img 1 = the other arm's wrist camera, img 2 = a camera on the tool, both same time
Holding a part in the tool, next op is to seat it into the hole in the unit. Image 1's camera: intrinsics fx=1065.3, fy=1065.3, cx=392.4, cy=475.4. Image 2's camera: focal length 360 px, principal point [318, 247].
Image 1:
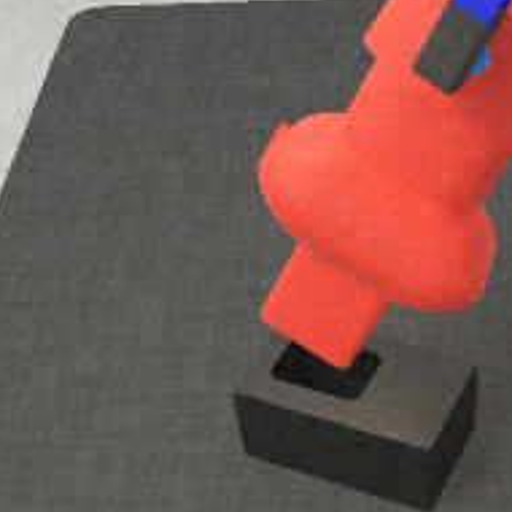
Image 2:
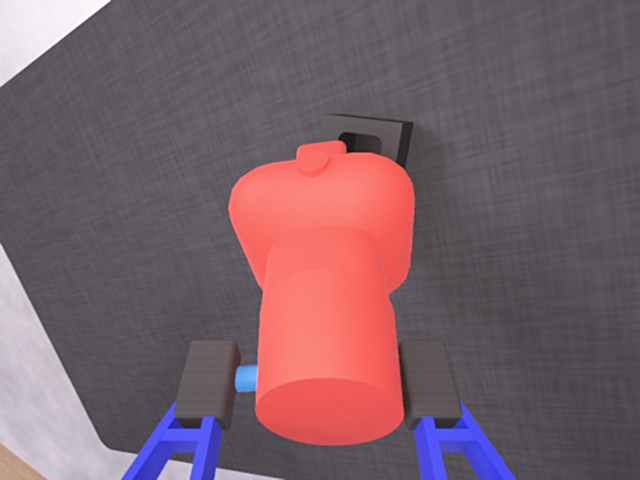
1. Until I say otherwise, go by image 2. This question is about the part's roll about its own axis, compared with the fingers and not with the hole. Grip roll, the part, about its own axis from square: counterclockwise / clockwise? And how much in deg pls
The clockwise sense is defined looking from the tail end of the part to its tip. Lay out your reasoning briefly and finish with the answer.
Across its tip, its midline runs from [303, 173] to [346, 168]
Square in the fingers, that would run from [303, 170] to [346, 170]
So it's rolled about 8° counterclockwise
So: counterclockwise, 8 deg
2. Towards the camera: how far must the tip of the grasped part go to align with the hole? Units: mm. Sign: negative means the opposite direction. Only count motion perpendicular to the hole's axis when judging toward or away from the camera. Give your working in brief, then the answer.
Image 2: tip at [325, 170], hole at [356, 166]
Image 1: tip at [309, 332], hole at [326, 366]
Let g be the gap along the axis, d the offset away from image 2's camera, and s the offset downward in image 2
s ≈ -2.9 mm
In image 2 it looks 11.7 mm out along the axis: 0.33 g + 0.94 d + 0.03 s = 11.7
In image 1 it looks 9.0 mm out along the axis: 0.72 g - 0.69 d - 0.03 s = 9.0
Solving: g = 18.3 mm, d = 6.1 mm
So: +6.1
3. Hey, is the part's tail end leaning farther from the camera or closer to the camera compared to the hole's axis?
closer
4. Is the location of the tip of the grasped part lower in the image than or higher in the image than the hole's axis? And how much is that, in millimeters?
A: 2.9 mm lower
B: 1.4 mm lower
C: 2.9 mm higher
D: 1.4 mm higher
C
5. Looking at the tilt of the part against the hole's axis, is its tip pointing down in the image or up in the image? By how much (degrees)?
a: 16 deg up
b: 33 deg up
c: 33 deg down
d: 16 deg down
b
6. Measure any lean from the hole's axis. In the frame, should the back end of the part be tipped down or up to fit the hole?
up
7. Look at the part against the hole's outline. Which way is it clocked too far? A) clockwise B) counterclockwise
B
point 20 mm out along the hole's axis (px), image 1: [319, 309]
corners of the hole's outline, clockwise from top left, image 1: [297, 331], [386, 355], [356, 403], [265, 376]
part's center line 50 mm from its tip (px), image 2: [327, 270]
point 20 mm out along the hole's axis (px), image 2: [339, 173]
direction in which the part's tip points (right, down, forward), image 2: [0.00, -0.73, 0.68]
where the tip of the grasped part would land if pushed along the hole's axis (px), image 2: [341, 165]
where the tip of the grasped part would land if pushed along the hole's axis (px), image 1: [316, 383]
